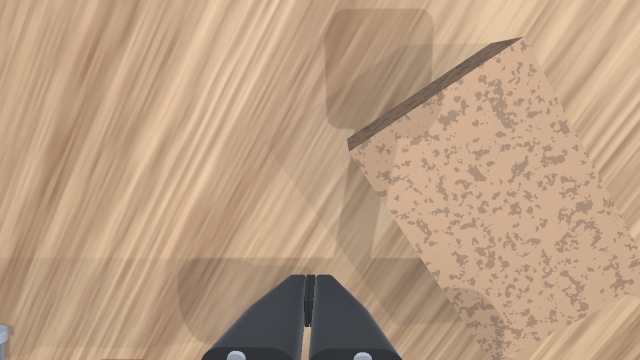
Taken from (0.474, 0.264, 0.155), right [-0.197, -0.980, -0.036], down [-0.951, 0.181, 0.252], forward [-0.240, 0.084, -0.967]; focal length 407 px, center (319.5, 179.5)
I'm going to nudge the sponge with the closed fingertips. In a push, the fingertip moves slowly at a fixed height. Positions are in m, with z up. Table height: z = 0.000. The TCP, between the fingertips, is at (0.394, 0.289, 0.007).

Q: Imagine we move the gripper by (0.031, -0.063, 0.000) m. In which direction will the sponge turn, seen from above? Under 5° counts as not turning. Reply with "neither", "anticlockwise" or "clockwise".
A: clockwise
